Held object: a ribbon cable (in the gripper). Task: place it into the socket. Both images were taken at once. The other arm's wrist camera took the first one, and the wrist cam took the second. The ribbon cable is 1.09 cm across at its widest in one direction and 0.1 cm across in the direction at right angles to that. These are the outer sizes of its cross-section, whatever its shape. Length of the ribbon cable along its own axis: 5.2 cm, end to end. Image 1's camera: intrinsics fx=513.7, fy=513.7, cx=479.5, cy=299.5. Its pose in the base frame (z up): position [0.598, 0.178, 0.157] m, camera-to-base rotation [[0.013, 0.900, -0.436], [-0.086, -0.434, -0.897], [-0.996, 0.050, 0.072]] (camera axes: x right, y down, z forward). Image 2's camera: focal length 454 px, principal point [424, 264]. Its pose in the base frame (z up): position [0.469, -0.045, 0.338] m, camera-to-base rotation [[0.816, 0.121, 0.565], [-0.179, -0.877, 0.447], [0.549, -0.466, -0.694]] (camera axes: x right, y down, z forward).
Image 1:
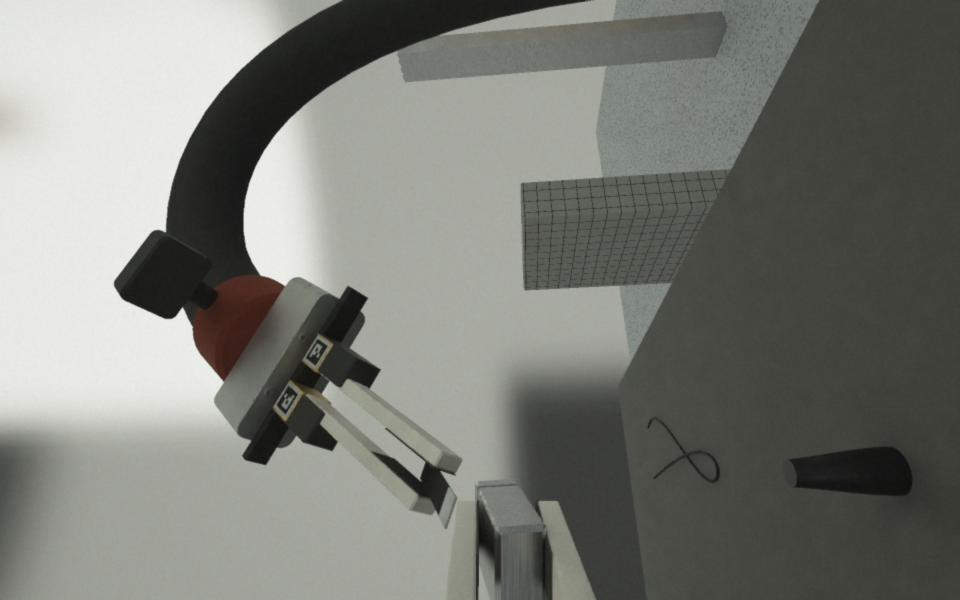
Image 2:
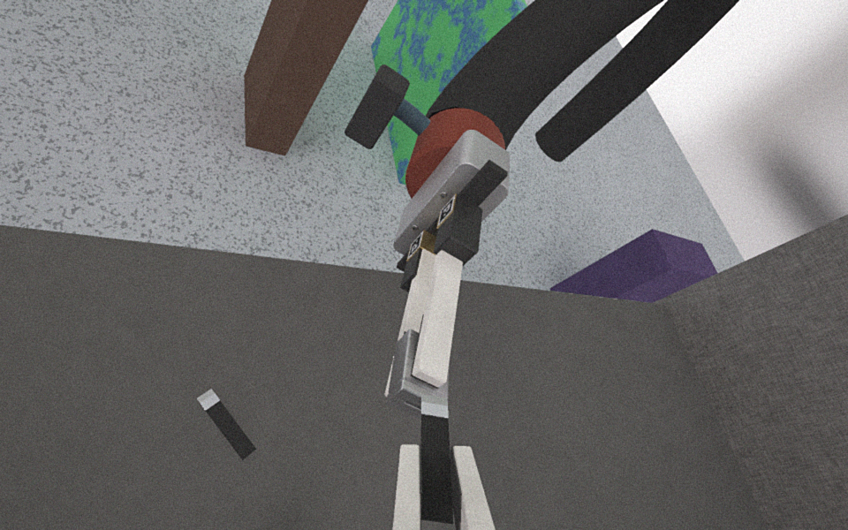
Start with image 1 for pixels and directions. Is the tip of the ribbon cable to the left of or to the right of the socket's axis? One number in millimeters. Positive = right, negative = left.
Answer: -14
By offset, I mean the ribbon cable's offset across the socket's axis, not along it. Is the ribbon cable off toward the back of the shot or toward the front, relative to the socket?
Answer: Toward the front
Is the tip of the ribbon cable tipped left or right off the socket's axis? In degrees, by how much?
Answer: Right, 7°
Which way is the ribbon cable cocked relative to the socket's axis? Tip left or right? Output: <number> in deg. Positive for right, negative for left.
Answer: 7
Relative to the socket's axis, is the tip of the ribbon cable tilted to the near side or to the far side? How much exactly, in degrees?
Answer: Far side, 2°
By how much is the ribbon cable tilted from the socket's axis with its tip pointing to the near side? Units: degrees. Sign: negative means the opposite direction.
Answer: -2
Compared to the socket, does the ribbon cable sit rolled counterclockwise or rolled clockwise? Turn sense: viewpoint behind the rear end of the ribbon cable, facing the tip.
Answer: Counterclockwise
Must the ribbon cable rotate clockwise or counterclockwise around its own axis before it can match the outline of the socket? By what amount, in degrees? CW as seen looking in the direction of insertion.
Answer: Clockwise, 20°
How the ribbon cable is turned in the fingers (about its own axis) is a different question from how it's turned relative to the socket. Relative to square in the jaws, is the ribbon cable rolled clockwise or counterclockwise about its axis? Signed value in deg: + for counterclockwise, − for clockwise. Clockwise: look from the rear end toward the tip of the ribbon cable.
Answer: -11
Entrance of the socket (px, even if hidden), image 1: [495, 515]
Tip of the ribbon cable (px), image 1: [450, 513]
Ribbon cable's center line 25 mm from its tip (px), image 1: [436, 487]
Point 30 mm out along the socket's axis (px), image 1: [481, 484]
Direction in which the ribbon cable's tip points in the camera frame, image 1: [0.28, 0.00, -0.96]
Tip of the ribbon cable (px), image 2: [434, 397]
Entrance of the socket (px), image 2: [416, 407]
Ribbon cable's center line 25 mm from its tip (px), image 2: [435, 449]
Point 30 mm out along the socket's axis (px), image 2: [410, 472]
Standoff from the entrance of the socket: 4 mm
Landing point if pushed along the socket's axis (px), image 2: [434, 390]
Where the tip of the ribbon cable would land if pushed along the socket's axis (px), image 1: [452, 517]
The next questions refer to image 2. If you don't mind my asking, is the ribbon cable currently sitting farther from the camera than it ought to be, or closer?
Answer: closer
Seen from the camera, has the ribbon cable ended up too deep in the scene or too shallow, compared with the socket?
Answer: Too shallow
